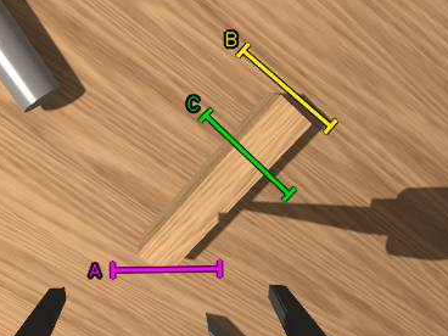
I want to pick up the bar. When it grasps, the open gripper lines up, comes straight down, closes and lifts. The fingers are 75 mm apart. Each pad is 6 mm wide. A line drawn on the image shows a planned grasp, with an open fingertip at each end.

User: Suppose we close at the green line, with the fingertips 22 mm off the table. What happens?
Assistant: It's held firmly, and lifts cleanly.
